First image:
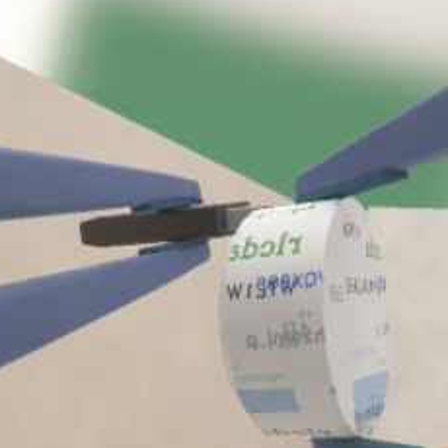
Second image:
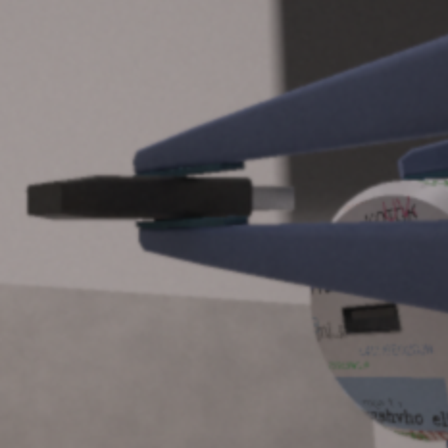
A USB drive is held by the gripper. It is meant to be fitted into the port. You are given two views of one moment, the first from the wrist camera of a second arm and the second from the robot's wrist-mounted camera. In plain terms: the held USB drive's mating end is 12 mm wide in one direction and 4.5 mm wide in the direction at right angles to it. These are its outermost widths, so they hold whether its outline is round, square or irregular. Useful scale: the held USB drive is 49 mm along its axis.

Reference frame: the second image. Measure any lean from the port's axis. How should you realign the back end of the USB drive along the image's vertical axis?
Tilt it down
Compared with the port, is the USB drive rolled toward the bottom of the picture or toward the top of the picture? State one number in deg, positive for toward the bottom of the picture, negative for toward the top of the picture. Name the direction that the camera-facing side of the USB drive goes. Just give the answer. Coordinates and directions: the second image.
+9
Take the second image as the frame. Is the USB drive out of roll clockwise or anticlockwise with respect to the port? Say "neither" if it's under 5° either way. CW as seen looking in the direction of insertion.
clockwise
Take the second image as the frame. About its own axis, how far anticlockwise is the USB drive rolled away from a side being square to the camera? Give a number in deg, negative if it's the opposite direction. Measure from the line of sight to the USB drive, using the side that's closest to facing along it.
+2
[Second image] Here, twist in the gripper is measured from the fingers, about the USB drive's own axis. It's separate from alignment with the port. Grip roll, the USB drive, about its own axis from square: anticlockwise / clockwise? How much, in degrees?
0°
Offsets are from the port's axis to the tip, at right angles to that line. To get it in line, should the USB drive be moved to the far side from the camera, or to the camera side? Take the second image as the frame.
To the camera side, 19.3 mm.
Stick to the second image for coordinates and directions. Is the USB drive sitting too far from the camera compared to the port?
Yes
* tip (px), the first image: [287, 213]
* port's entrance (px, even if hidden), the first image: [272, 328]
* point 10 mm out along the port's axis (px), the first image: [226, 331]
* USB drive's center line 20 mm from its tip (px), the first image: [204, 221]
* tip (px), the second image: [273, 199]
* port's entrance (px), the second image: [370, 319]
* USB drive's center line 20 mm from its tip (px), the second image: [186, 199]
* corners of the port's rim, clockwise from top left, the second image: [341, 307], [396, 302], [401, 331], [345, 334]
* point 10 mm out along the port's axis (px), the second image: [324, 324]
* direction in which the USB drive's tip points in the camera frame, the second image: [0.93, -0.02, 0.38]
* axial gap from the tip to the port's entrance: 1.7 mm
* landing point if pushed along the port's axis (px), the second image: [280, 199]
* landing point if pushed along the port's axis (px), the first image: [294, 212]
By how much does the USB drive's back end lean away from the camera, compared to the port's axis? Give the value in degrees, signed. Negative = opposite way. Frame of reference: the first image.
0
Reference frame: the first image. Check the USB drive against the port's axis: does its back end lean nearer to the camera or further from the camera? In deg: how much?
0°
